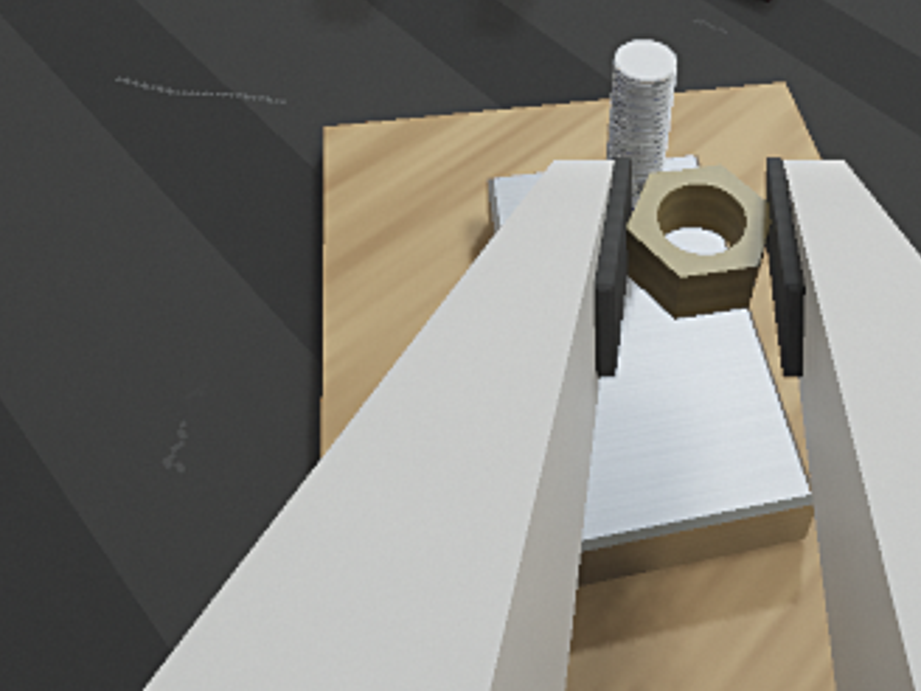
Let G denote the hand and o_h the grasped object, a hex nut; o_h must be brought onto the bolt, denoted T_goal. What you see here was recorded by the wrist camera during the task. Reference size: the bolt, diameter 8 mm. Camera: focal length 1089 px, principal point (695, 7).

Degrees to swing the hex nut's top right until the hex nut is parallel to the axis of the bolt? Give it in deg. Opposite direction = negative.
0.1
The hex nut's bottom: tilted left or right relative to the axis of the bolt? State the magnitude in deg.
0.1 degrees right
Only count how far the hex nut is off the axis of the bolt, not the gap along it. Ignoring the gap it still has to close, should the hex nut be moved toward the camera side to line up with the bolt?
No
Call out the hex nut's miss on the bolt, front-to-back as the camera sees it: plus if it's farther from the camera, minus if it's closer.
-31 mm
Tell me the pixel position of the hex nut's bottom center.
(694, 262)
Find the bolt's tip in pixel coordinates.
(645, 59)
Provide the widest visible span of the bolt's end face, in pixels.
62
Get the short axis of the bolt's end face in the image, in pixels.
40
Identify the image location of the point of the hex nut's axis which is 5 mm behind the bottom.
(700, 229)
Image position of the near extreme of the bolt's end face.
(642, 79)
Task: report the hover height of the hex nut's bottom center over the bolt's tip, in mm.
1
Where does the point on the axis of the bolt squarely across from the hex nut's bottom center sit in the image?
(646, 51)
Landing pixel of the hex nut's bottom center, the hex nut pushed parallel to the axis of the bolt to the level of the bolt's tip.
(693, 270)
